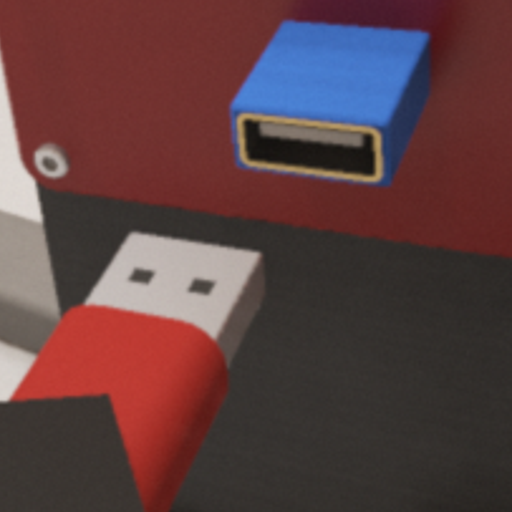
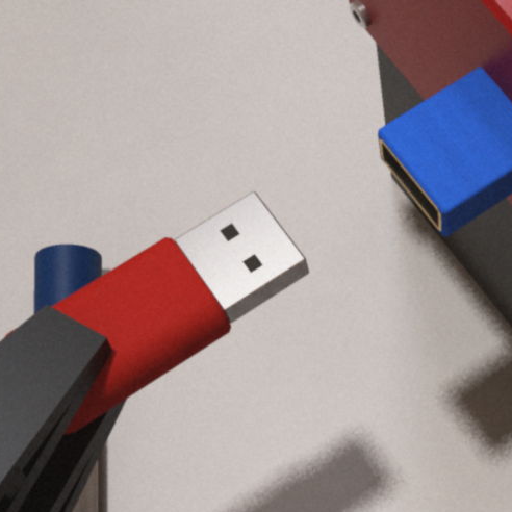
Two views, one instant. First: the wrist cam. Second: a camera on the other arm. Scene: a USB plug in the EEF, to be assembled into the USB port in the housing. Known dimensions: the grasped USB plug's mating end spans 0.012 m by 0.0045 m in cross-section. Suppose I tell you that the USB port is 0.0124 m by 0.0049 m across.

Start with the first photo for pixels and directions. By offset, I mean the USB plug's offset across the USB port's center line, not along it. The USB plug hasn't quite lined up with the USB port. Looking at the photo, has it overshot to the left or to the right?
It has overshot to the left.
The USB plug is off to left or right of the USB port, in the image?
Left
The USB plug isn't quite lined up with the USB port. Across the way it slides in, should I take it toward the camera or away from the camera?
toward
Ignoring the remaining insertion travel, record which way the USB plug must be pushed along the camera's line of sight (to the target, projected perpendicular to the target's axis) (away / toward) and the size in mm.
Toward, 3.8 mm
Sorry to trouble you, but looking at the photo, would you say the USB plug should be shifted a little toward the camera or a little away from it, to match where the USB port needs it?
toward
